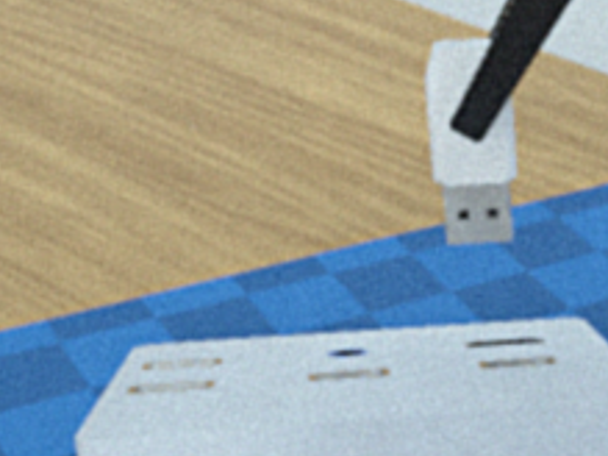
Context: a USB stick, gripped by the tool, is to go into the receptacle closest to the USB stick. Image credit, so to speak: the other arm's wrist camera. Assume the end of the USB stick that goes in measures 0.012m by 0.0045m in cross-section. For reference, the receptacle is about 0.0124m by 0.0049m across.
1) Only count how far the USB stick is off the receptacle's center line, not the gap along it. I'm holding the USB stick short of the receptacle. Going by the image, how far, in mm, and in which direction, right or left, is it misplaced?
6 mm, left
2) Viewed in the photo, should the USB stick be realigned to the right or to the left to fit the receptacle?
Right
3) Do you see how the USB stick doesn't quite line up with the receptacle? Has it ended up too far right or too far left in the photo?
It's ended up too far left.
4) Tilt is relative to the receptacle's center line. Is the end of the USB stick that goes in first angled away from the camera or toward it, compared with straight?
away
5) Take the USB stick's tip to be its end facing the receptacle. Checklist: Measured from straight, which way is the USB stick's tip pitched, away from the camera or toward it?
The tip is pitched 14° away from the camera.
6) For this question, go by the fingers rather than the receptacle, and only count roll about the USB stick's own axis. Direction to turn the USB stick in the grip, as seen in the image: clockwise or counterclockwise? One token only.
clockwise
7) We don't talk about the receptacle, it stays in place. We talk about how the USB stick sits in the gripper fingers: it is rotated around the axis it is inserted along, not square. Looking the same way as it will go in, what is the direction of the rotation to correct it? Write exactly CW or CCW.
CW
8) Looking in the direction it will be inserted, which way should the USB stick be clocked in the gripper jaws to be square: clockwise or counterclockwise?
Clockwise
